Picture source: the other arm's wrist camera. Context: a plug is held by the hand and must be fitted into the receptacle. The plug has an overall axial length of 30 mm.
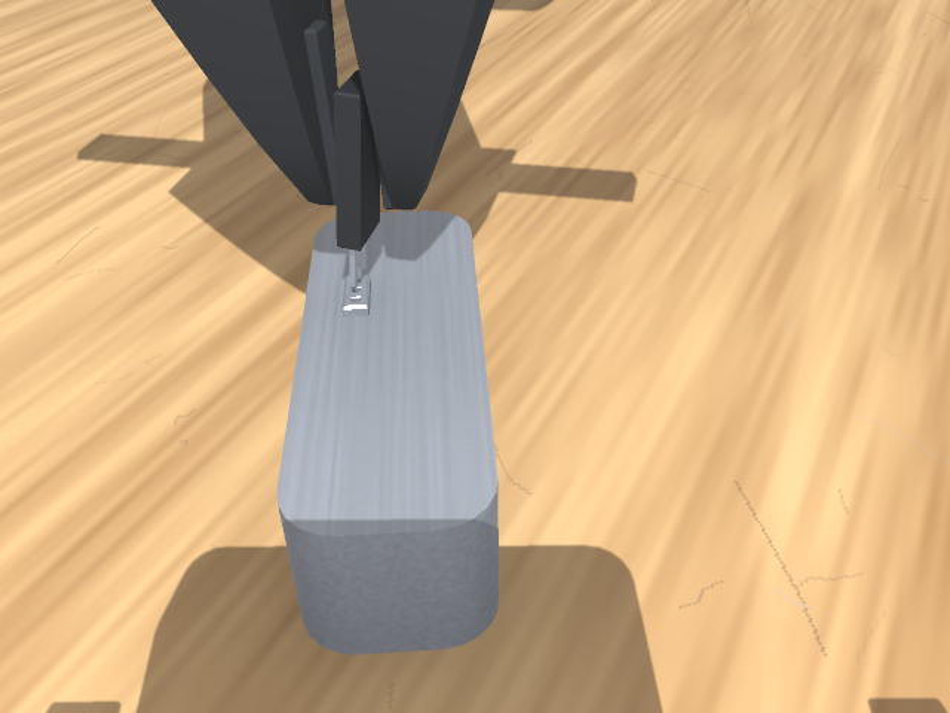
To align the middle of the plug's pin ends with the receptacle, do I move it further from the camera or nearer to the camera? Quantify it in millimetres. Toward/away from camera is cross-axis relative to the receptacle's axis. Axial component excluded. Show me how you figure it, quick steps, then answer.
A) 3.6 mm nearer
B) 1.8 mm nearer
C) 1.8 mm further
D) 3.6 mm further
Bottom at (358, 276), receptacle at (356, 289)
Gap along the axis ≈ 1.1 mm
Pushed straight in, it lands at (359, 282)
Its miss has a component of 6.7 px further from the camera
Scale that way ≈ 3.69 px/mm
Offset = 6.7 / 3.69 = 1.8 mm
So: B
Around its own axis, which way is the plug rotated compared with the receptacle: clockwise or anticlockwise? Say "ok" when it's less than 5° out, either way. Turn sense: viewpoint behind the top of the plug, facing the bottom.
Clockwise
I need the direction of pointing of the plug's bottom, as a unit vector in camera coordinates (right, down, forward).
[-0.07, 0.79, 0.60]
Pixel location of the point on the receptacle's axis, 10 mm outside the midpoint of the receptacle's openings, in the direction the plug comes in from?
(349, 230)
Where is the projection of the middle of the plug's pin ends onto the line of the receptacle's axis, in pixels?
(355, 283)
